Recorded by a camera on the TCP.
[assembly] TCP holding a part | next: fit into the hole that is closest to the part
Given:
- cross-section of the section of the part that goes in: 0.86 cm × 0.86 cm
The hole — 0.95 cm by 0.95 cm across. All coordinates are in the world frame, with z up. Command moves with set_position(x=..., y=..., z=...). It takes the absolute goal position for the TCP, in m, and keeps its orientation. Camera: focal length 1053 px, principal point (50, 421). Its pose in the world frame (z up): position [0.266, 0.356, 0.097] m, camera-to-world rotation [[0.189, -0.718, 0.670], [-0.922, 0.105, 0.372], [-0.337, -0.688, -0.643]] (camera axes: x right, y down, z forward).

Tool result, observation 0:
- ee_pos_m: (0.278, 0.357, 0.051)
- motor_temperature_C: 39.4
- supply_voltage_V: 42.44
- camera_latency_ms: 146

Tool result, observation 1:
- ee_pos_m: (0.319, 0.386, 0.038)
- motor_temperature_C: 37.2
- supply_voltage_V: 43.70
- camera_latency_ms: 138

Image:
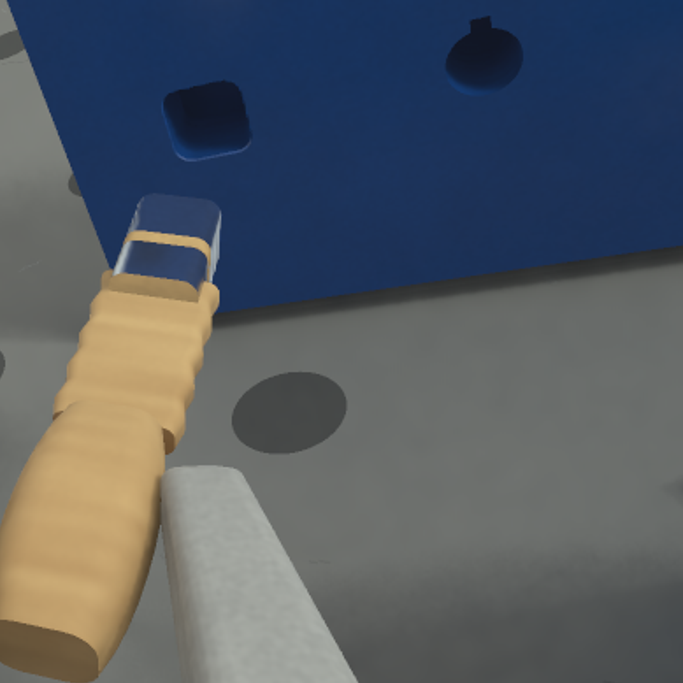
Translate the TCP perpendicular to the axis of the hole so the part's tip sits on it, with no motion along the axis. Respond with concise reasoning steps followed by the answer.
Now at (0.319, 0.386, 0.038)
Move by (0.000, 0.000, -0.003)
x: 0.319 + 0.000 = 0.319
y: 0.386 + 0.000 = 0.386
z: 0.038 - 0.003 = 0.035
Answer: set_position(x=0.319, y=0.386, z=0.035)
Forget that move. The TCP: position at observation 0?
(0.278, 0.357, 0.051)
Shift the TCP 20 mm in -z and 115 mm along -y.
set_position(x=0.319, y=0.271, z=0.018)
